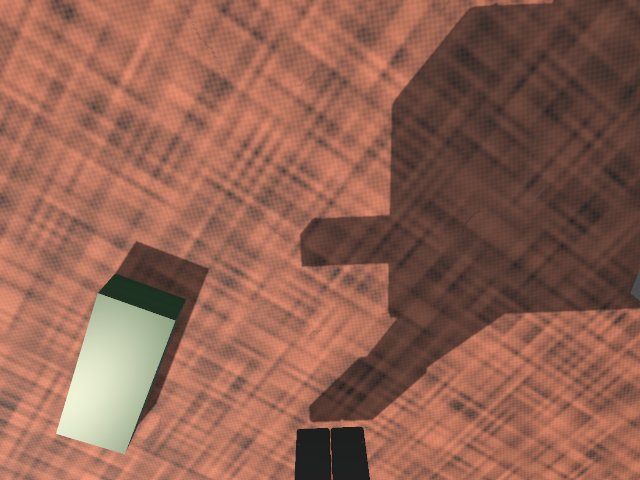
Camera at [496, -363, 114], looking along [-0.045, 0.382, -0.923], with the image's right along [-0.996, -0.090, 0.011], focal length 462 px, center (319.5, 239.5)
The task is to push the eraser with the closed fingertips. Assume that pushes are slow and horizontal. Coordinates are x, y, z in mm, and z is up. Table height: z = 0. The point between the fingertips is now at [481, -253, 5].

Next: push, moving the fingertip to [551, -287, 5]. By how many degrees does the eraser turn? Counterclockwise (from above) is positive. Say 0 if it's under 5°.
53

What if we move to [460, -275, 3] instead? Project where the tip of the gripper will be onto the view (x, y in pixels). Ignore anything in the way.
[410, 378]
